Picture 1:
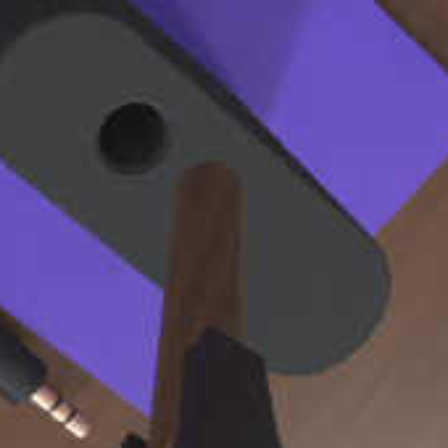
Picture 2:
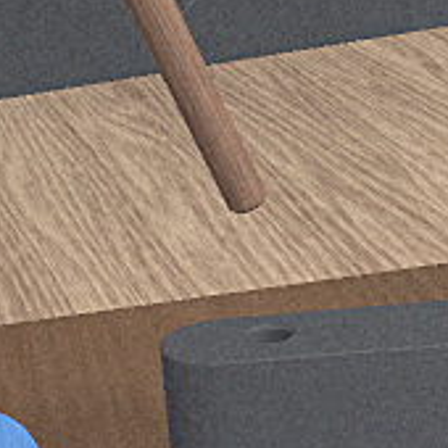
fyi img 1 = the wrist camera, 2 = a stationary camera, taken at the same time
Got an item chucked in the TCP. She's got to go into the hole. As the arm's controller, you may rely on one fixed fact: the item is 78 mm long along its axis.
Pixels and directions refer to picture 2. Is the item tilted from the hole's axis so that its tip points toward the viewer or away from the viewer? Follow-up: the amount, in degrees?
away, 9°
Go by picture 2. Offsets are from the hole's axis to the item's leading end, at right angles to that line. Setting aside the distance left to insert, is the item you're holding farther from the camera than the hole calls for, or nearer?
Farther
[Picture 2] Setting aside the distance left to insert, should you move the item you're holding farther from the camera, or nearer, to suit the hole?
Nearer
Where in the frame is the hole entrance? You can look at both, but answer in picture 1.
(134, 137)
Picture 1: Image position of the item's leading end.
(209, 191)
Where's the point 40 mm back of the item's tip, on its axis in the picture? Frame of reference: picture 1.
(203, 316)
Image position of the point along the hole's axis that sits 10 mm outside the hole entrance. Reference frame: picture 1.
(159, 168)
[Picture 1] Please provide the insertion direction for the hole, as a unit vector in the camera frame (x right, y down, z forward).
[-0.36, -0.37, 0.86]
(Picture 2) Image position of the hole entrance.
(268, 333)
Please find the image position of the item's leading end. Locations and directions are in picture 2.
(250, 204)
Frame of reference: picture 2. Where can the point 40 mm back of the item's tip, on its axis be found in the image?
(159, 21)
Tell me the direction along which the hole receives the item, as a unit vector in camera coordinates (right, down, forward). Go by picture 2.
[0.12, 0.90, 0.42]
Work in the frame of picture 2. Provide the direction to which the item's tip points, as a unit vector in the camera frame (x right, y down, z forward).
[0.46, 0.74, 0.49]
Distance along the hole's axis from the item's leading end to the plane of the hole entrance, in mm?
25.0 mm
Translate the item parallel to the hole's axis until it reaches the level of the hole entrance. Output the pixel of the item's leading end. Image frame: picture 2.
(259, 327)
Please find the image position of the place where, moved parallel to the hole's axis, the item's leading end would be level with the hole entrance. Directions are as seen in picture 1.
(142, 111)
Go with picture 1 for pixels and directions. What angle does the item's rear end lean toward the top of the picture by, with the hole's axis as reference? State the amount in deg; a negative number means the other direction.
8
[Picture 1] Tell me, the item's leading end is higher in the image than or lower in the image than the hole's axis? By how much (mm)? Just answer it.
higher, 3.3 mm
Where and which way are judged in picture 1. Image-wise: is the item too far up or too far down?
Too far up
